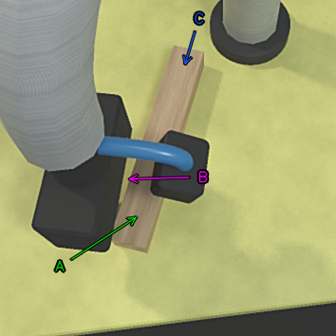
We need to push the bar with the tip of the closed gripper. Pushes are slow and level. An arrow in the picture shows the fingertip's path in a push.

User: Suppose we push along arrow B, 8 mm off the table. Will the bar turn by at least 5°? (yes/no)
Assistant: yes
